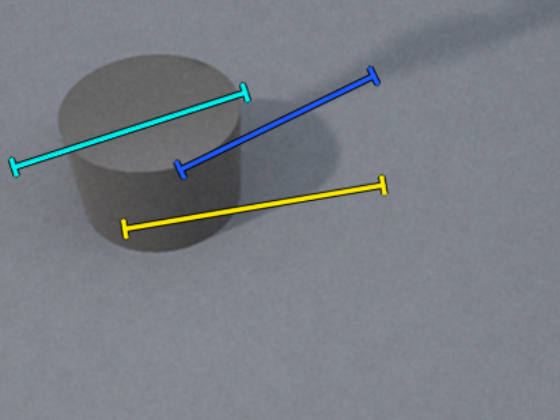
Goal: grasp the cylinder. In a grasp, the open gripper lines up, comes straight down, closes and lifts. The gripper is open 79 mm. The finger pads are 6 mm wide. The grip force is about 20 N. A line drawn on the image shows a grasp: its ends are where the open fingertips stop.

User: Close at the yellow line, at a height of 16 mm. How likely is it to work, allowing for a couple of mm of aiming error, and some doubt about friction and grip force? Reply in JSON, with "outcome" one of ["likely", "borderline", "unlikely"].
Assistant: {"outcome": "unlikely"}
